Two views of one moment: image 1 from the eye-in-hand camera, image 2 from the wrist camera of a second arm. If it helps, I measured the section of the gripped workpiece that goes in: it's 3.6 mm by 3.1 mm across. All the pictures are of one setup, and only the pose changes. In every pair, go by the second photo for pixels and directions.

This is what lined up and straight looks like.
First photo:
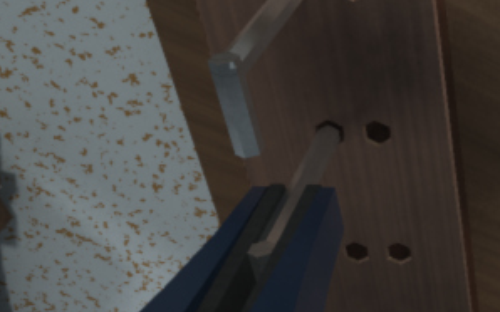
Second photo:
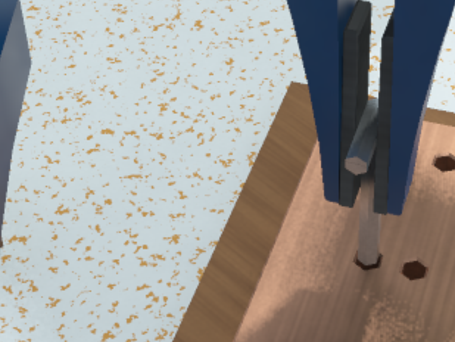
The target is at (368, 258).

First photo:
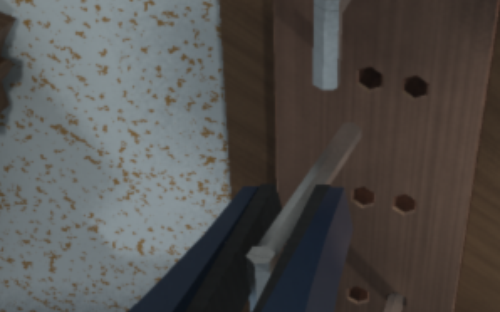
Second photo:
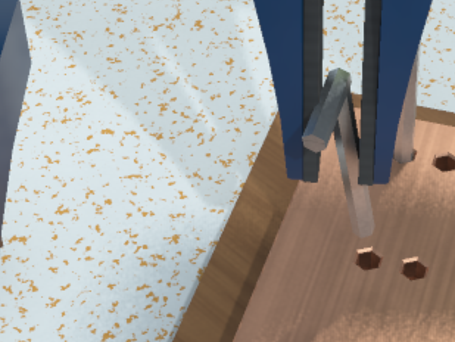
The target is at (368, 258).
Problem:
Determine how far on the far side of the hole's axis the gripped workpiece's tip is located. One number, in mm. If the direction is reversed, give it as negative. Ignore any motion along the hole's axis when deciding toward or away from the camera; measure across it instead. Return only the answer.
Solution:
-4

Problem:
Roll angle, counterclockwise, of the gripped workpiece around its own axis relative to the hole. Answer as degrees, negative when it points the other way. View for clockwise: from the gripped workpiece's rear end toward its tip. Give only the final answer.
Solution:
-1.2
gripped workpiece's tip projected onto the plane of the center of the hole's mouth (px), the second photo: (362, 275)

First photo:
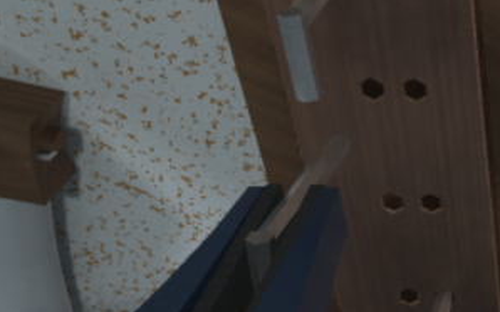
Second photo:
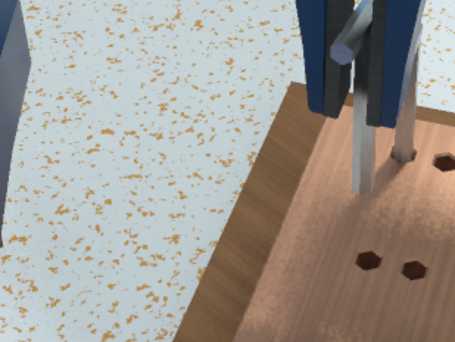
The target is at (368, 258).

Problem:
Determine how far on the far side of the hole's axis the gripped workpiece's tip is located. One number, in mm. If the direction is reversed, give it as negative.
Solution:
0

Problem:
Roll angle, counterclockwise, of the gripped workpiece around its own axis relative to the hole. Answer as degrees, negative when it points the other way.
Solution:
-4.1
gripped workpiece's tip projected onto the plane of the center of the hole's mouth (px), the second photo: (360, 260)

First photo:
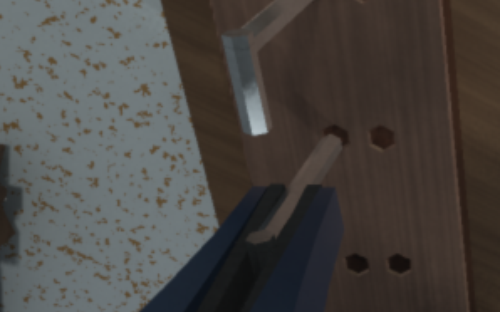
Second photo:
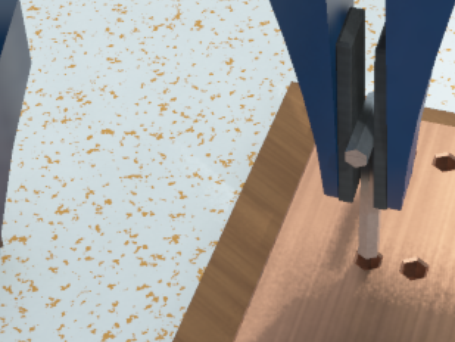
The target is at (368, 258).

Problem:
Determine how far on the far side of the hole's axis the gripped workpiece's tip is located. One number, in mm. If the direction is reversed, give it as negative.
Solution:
0

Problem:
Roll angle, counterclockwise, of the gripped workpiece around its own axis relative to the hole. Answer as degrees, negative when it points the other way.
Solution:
0.0
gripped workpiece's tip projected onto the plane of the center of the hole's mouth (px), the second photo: (368, 259)

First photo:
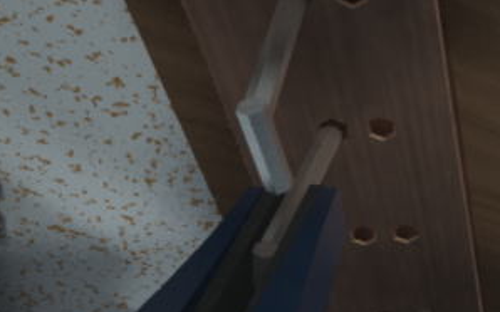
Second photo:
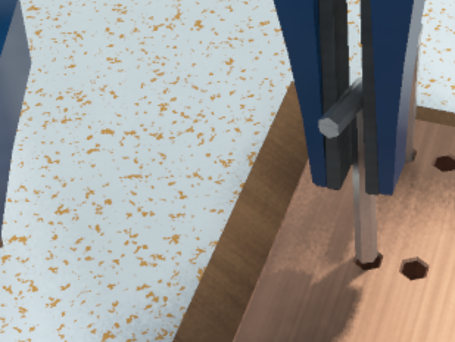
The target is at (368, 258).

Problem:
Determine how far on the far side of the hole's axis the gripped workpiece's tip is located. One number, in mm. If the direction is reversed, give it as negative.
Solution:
0

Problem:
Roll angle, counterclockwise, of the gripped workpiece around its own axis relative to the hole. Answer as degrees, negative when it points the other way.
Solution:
-10.9
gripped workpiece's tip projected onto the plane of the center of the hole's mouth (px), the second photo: (366, 259)

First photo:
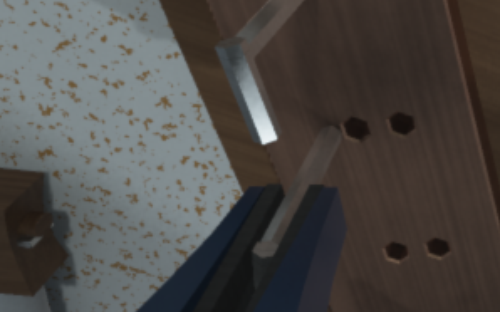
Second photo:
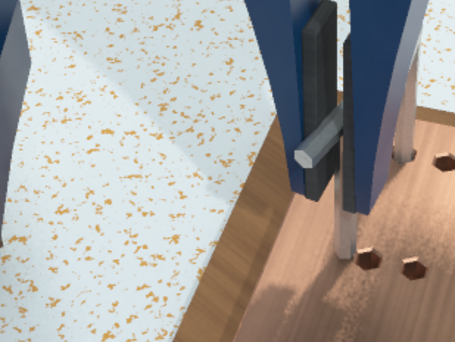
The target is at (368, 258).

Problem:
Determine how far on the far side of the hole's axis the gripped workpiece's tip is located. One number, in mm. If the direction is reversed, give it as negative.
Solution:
1

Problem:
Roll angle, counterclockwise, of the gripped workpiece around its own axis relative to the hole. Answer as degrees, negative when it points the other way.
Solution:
-18.6
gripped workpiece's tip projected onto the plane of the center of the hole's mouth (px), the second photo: (345, 254)
